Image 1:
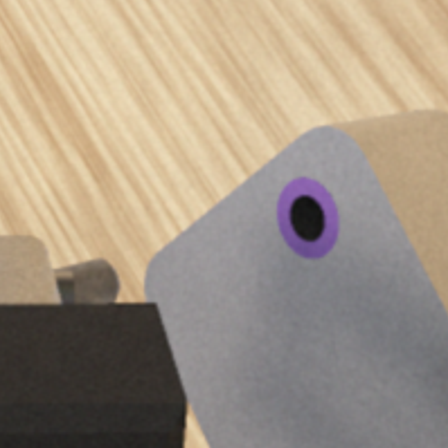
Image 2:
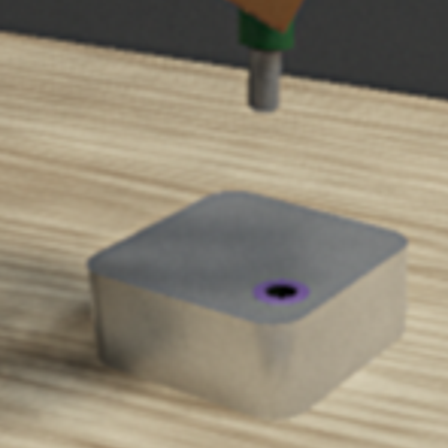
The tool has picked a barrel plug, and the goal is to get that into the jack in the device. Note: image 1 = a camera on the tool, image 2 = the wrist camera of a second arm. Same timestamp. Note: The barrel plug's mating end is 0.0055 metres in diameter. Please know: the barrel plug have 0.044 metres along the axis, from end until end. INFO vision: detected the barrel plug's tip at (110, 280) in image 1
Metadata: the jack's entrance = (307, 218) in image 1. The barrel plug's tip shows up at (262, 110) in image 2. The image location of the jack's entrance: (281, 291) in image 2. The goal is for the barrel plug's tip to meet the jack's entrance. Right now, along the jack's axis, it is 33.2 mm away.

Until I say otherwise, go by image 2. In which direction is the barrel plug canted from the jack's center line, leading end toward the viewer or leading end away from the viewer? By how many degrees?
Toward, 5.0°
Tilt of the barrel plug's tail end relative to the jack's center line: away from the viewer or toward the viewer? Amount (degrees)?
Away, 5.0°
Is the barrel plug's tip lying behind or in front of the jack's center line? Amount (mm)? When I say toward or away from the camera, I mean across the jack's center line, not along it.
Behind, 1 mm
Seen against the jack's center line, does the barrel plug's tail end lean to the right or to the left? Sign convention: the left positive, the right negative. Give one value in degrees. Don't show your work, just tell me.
-4.0
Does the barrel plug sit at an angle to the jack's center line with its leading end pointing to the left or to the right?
Left
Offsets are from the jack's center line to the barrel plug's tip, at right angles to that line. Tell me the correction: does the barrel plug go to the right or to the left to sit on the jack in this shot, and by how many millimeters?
To the right, 2 millimeters
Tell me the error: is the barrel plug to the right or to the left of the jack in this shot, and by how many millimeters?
To the left, 2 millimeters
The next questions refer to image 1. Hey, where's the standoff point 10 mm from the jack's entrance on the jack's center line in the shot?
(249, 230)
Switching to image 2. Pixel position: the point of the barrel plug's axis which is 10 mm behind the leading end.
(264, 50)
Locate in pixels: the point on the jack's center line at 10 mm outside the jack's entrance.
(279, 241)
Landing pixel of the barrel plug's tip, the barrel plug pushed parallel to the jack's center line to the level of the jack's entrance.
(269, 288)
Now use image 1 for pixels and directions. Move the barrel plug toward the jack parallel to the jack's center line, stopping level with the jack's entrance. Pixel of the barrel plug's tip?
(316, 234)
